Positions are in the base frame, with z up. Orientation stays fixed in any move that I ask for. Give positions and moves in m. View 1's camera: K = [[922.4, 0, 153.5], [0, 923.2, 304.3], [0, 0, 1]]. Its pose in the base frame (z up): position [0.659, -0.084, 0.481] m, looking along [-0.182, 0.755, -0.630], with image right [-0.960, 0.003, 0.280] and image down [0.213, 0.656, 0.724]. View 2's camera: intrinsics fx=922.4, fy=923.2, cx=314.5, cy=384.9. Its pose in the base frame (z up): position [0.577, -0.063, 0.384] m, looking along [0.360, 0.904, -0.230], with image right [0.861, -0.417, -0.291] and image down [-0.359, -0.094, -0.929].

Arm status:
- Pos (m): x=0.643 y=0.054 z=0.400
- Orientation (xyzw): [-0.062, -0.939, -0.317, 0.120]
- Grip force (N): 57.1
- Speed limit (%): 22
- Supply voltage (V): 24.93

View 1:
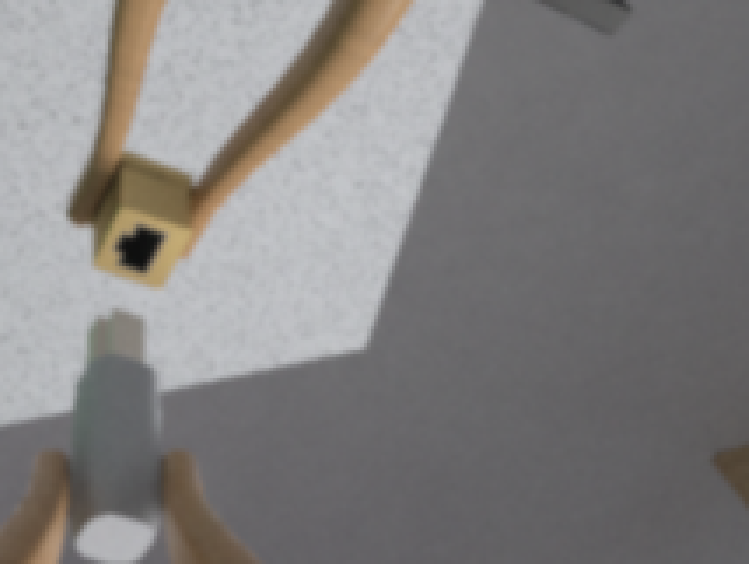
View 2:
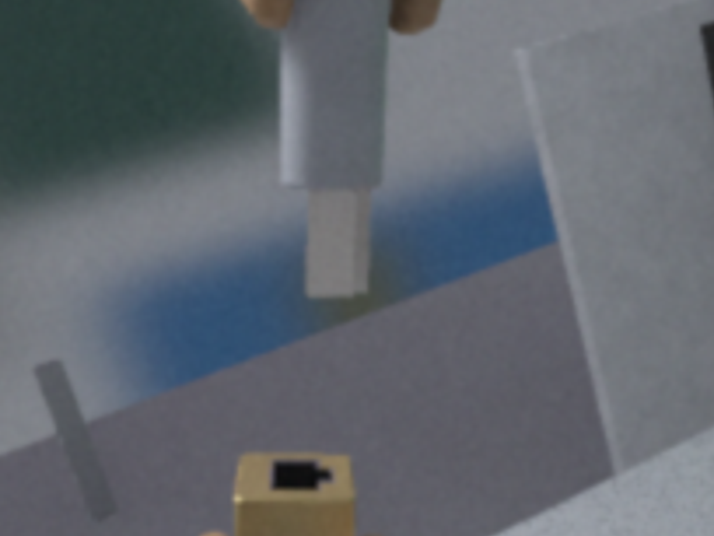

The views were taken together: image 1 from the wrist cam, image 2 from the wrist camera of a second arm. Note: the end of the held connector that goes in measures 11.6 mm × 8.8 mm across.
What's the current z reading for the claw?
0.400 m

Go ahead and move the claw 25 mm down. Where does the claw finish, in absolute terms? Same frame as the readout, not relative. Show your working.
Now at x=0.643 y=0.054 z=0.400
Move by x=0.000 y=0.000 z=-0.025
x: 0.643 + 0.000 = 0.643
y: 0.054 + 0.000 = 0.054
z: 0.400 - 0.025 = 0.375
Answer: x=0.643 y=0.054 z=0.375

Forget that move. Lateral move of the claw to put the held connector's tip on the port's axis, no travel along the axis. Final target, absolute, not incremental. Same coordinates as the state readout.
x=0.638 y=0.054 z=0.401
